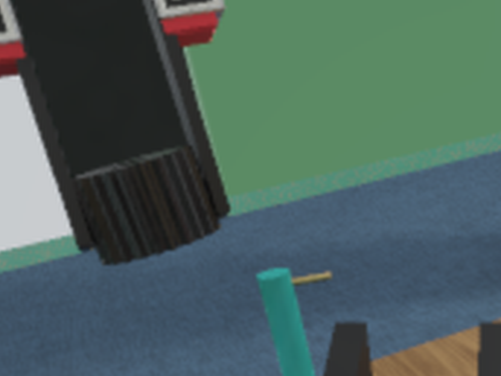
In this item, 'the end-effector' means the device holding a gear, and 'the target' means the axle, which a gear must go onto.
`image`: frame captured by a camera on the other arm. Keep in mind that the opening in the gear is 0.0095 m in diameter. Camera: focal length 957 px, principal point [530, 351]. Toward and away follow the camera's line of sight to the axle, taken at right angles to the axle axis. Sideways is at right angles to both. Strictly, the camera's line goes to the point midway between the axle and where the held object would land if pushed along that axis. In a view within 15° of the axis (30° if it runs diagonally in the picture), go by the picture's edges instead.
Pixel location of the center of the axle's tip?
[273, 273]

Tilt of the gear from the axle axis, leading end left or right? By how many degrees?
Right, 5 degrees

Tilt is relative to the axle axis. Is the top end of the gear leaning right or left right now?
Left

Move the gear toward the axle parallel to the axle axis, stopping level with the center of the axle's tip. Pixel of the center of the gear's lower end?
[176, 289]

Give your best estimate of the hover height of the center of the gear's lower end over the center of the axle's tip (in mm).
13 mm

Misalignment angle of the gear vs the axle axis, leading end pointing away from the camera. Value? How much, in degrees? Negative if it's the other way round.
-5

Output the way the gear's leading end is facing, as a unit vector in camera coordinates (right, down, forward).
[0.25, 0.91, 0.34]

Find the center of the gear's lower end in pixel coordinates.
[162, 244]

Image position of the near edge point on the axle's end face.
[274, 277]

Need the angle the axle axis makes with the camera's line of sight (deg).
74 degrees

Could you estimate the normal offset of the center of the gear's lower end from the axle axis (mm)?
26 mm
